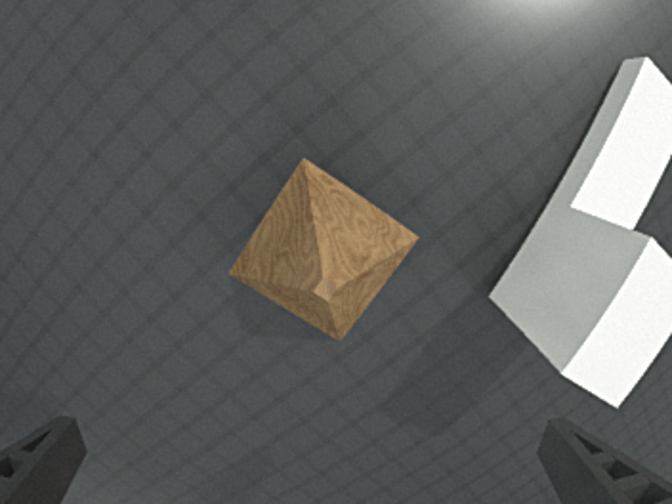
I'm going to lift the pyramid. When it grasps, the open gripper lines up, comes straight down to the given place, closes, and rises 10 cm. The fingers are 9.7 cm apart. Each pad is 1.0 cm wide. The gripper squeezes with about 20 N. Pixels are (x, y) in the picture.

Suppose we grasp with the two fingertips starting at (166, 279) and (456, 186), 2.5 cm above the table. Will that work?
No.
